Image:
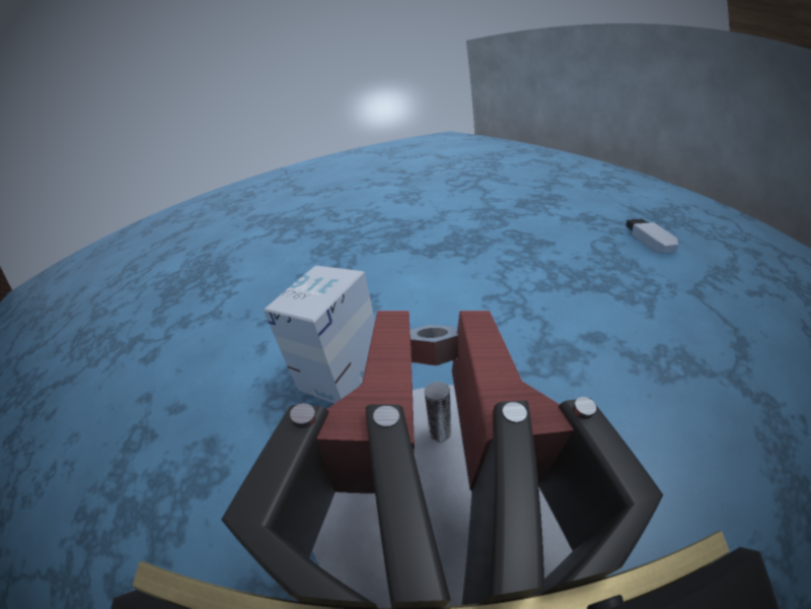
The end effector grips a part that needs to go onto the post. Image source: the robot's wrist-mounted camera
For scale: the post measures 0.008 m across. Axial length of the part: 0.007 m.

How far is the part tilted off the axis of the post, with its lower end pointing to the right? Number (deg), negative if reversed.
-2

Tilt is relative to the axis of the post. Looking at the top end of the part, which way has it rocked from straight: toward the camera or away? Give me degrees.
Away from the camera, 21°

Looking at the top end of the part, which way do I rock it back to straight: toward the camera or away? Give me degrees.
Toward the camera, 21°

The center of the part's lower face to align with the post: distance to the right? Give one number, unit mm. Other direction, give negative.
+0.2
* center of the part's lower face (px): (433, 355)
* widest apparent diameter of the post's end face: 26 px
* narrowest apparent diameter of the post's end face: 19 px
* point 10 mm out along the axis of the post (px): (435, 367)
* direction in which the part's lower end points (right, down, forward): [0.08, 0.96, 0.25]
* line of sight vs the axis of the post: 41°
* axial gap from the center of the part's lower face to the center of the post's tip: 13.5 mm
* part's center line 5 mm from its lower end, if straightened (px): (432, 342)
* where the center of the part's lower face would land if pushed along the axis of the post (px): (436, 388)
